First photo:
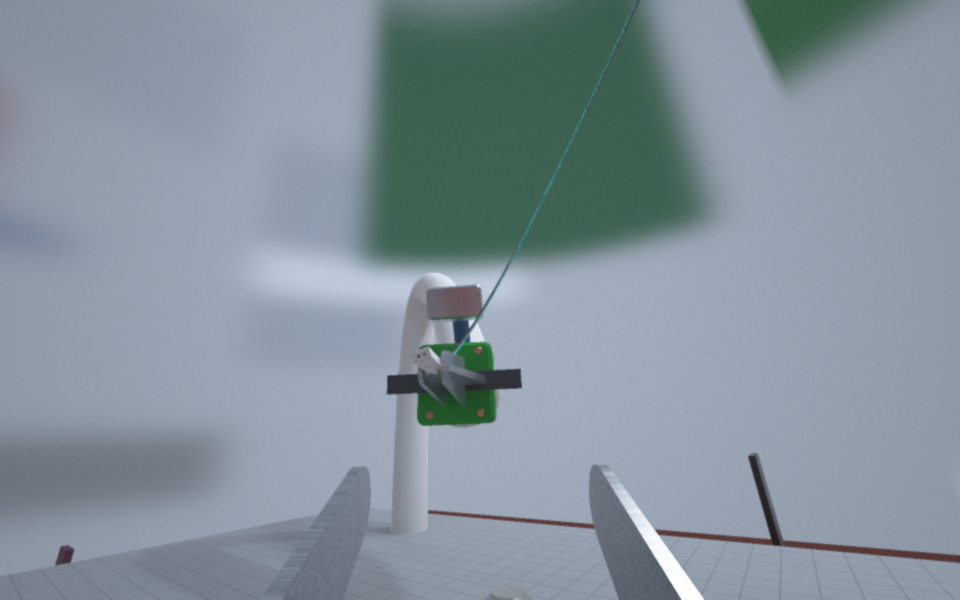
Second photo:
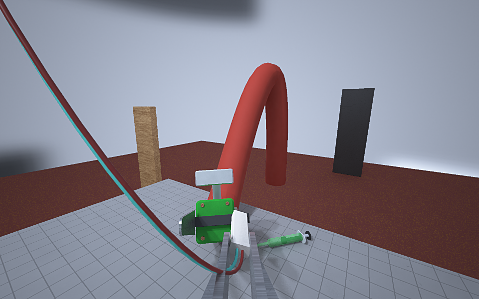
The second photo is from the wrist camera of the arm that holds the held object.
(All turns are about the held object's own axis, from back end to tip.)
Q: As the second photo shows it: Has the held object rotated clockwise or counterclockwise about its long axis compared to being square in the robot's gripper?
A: clockwise
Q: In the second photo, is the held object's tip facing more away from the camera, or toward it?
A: away
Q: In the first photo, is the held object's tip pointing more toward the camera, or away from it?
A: toward
